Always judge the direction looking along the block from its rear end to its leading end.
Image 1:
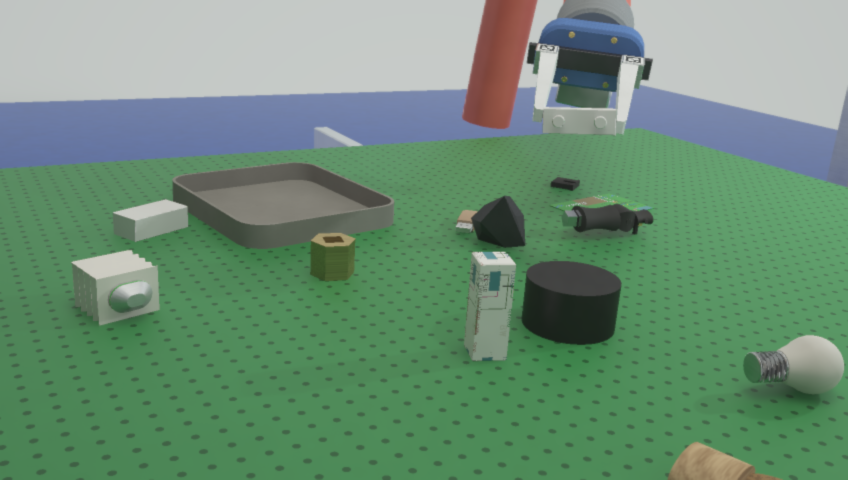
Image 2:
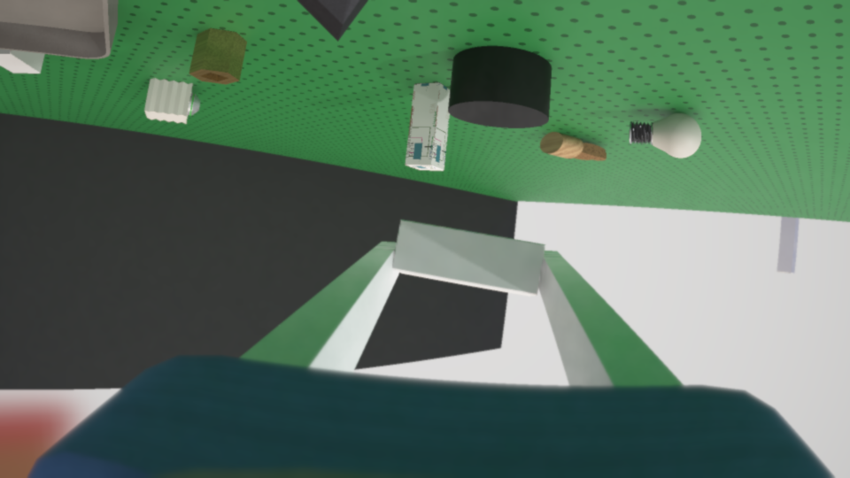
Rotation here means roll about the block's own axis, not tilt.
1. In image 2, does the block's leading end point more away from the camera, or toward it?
away

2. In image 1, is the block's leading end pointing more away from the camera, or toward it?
toward

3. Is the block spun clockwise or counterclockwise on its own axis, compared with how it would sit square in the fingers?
clockwise

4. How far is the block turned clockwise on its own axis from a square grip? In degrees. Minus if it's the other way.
7
